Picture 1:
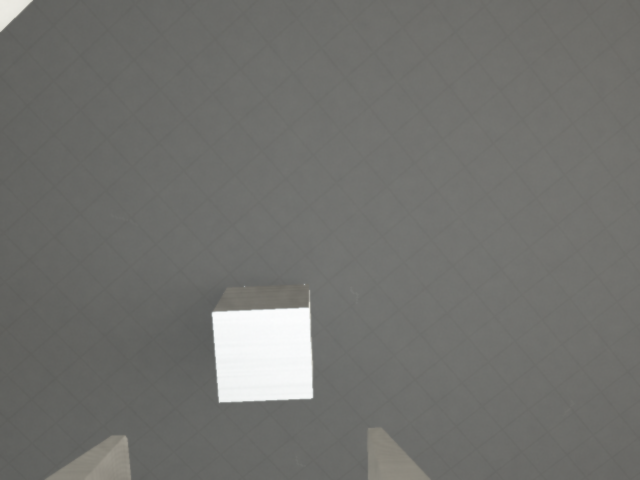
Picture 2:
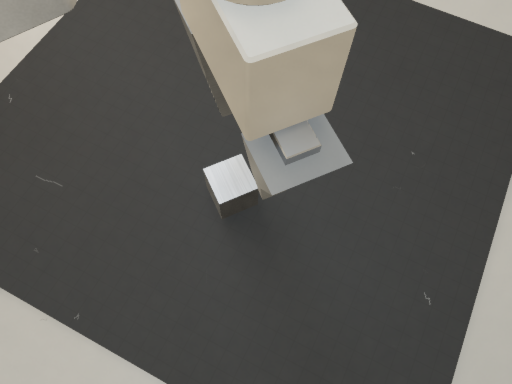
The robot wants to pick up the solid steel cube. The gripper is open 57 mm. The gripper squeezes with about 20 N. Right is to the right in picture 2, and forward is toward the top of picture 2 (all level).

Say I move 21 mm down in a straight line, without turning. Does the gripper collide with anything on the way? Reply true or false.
false
